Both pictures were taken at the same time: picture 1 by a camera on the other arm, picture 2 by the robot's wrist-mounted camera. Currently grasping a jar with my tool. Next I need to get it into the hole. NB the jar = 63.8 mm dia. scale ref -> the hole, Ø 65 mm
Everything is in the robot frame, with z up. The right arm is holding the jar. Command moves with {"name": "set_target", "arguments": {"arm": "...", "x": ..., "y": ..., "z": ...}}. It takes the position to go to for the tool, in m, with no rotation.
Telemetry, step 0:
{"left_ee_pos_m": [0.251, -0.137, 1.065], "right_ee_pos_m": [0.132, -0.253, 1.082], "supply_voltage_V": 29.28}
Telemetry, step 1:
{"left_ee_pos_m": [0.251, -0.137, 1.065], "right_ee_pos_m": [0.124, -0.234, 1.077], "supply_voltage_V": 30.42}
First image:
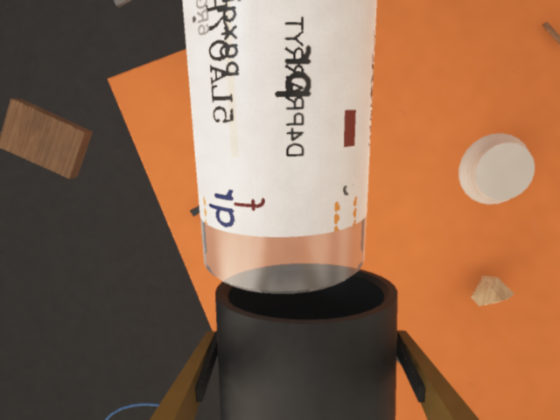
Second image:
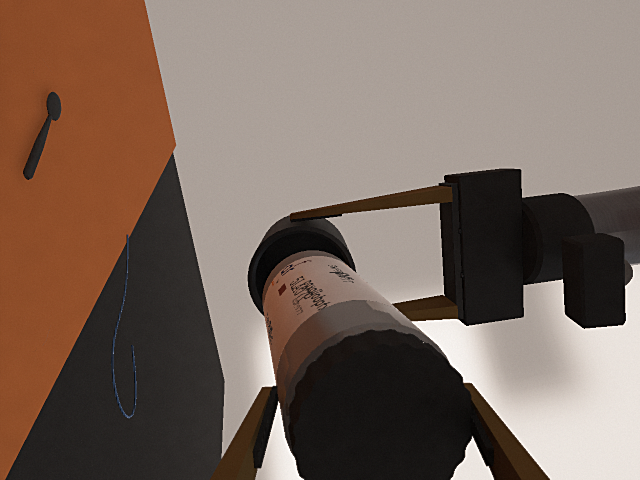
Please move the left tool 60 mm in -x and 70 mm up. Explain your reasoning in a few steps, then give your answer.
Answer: Now at [0.251, -0.137, 1.065]
Move by [-0.060, 0.000, 0.070]
x: 0.251 - 0.060 = 0.191
y: -0.137 + 0.000 = -0.137
z: 1.065 + 0.070 = 1.135
Answer: {"name": "set_target", "arguments": {"arm": "left", "x": 0.191, "y": -0.137, "z": 1.135}}
